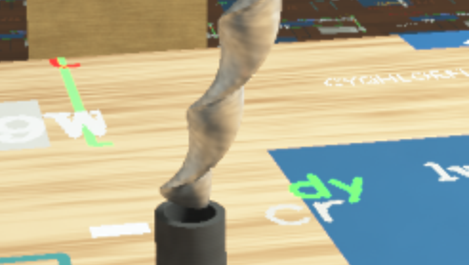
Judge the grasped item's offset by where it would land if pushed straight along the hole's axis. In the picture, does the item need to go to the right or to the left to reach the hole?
It needs to go to the right.
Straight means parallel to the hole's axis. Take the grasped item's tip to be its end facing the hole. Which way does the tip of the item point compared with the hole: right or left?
Left
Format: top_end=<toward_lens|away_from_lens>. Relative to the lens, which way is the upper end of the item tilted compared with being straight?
top_end=toward_lens
